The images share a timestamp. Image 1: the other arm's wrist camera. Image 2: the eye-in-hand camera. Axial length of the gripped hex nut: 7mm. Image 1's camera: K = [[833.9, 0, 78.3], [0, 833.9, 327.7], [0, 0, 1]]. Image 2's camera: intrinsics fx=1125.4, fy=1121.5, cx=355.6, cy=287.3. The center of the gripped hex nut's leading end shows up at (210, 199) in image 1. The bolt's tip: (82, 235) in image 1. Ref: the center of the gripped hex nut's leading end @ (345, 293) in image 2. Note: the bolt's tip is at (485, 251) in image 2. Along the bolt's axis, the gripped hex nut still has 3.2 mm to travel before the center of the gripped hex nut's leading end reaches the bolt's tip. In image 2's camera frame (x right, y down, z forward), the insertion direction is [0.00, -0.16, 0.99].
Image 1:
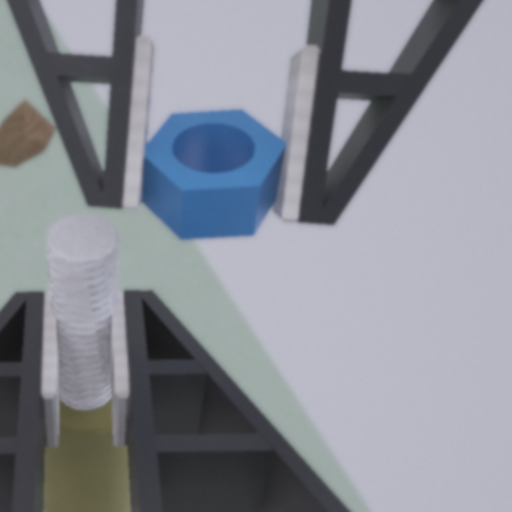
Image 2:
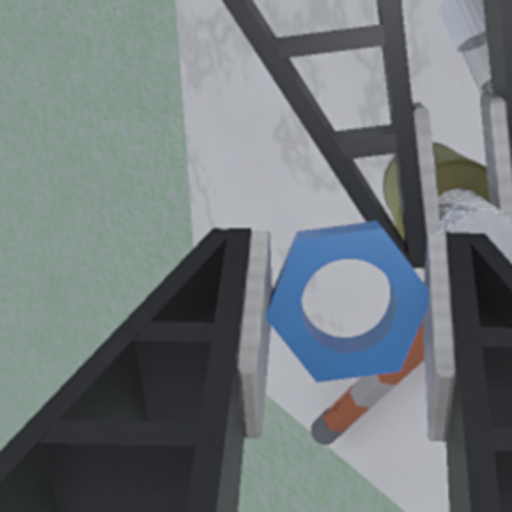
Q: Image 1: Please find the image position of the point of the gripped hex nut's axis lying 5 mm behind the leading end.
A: (212, 161)
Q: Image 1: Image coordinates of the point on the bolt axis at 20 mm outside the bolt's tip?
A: (80, 70)
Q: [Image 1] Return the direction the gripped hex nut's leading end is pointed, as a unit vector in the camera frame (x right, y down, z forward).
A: [0.07, 0.66, 0.75]
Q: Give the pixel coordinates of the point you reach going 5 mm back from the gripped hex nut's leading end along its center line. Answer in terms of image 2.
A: (348, 302)
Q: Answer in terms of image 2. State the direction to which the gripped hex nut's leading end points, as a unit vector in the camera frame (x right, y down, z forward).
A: [-0.06, -0.16, 0.99]
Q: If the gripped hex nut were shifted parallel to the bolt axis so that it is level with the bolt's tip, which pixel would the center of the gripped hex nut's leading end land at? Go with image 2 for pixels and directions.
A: (345, 287)
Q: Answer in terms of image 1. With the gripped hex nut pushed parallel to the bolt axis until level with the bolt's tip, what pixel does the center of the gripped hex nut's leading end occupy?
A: (207, 222)
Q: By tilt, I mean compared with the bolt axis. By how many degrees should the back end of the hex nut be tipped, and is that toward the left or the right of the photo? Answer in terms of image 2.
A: 3.2°, toward the left.
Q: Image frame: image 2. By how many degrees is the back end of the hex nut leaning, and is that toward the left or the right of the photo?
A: 3.2°, toward the right.
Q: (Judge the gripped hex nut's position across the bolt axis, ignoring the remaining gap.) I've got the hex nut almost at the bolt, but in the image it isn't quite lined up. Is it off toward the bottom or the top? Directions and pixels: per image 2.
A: bottom
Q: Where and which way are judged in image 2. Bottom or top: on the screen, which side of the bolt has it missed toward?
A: bottom
